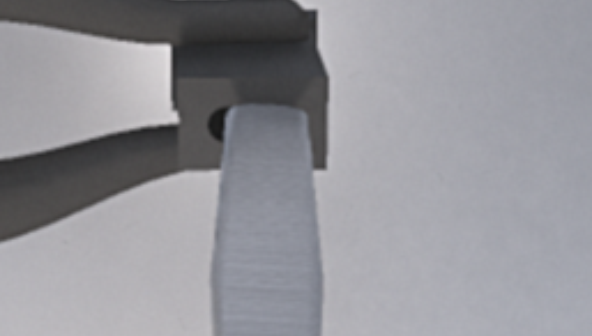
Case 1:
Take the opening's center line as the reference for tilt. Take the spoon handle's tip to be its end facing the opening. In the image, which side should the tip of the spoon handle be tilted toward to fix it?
Left

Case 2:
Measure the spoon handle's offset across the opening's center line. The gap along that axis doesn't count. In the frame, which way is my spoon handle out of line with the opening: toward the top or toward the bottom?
top

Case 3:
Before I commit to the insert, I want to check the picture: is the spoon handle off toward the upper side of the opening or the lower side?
It's off toward the upper side in the picture.

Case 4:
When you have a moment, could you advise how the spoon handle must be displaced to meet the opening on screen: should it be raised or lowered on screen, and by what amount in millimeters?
Lowered, 2 mm

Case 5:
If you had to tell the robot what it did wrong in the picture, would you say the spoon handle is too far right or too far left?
I'd say it's too far right.

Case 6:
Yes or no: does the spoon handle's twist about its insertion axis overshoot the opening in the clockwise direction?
Yes

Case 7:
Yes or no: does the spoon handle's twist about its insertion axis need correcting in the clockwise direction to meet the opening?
No
